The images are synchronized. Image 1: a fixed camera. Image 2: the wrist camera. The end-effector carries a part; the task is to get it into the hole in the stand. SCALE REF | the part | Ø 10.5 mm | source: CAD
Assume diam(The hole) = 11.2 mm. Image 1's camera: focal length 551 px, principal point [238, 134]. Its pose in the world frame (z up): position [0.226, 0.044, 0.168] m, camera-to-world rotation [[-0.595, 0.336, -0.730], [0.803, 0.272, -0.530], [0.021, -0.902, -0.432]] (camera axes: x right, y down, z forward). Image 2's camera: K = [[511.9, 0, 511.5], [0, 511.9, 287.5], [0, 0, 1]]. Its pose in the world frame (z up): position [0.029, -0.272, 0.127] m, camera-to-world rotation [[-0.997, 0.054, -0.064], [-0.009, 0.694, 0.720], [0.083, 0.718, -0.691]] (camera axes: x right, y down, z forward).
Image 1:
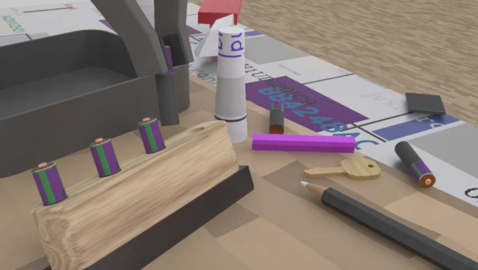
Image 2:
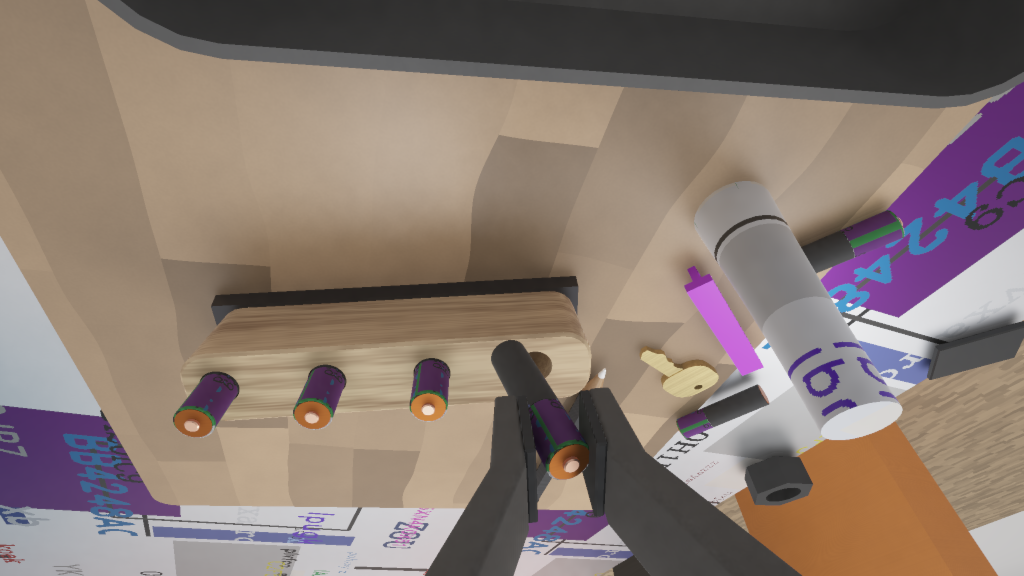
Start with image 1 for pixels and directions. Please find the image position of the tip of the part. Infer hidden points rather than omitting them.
[170, 125]

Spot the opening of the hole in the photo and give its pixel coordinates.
[195, 130]

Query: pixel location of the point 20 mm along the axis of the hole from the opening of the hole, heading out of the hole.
[184, 96]

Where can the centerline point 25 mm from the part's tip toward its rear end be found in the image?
[164, 81]

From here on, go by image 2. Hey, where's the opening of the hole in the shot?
[534, 367]

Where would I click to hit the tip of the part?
[508, 355]

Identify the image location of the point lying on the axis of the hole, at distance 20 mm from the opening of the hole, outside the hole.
[543, 408]

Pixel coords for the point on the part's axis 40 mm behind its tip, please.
[562, 449]

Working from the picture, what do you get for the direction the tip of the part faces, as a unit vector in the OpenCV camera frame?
[-0.31, -0.41, 0.86]

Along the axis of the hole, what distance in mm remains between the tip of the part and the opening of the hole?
7 mm

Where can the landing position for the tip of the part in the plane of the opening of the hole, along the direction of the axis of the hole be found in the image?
[506, 343]

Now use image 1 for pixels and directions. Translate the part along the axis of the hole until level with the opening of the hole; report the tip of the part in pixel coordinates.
[173, 136]

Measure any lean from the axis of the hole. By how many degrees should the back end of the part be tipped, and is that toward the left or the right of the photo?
10°, toward the left.

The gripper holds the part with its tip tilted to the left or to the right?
The tip is tilted to the left.

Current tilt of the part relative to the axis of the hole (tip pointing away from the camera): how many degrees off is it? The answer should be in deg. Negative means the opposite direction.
-9

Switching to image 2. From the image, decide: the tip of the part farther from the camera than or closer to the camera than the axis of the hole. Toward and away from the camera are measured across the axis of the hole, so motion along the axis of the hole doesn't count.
Closer

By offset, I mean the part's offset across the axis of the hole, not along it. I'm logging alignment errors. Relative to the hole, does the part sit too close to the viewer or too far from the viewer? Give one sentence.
It sits too close to the viewer.
